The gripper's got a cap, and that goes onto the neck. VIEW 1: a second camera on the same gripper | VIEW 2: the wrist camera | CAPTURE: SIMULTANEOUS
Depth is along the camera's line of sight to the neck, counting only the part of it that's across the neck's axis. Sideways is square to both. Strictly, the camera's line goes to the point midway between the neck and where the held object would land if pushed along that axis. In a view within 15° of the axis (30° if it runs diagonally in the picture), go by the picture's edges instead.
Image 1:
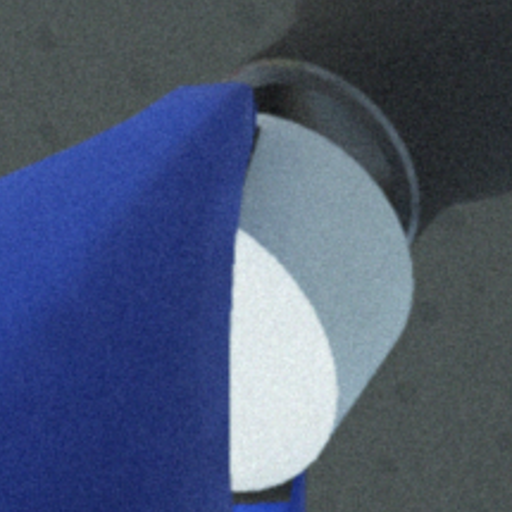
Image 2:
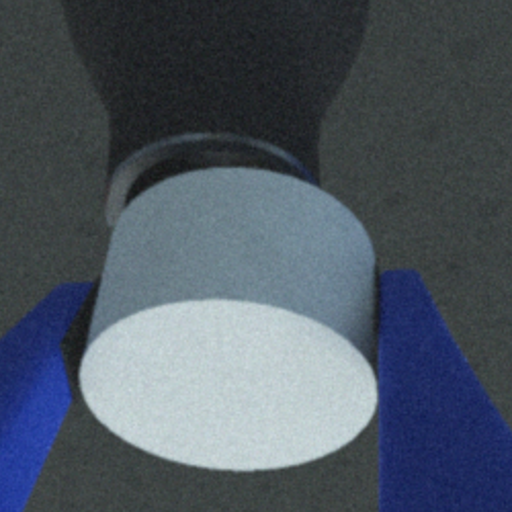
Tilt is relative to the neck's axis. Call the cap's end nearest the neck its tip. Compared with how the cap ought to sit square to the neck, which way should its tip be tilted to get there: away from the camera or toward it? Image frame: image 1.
Toward it
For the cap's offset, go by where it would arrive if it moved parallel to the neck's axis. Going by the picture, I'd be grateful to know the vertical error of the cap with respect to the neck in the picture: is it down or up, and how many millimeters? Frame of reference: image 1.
Down, 3.9 mm
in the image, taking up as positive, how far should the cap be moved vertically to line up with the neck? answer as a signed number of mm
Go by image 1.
+3.9 mm
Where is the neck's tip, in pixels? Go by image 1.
(302, 179)
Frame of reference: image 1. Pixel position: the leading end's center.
(272, 254)
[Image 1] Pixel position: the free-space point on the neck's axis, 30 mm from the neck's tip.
(155, 315)
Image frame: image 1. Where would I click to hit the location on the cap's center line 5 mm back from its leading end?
(252, 274)
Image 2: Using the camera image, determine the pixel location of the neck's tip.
(214, 213)
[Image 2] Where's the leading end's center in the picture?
(243, 263)
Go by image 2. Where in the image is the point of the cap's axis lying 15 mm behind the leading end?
(234, 353)
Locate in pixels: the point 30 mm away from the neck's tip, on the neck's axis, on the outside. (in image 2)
(211, 399)
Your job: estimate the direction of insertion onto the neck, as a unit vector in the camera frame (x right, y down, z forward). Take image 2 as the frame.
[-0.07, -0.79, 0.60]
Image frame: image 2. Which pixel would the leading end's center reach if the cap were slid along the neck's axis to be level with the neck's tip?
(243, 205)
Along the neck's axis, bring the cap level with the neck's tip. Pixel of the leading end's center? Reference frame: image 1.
(316, 210)
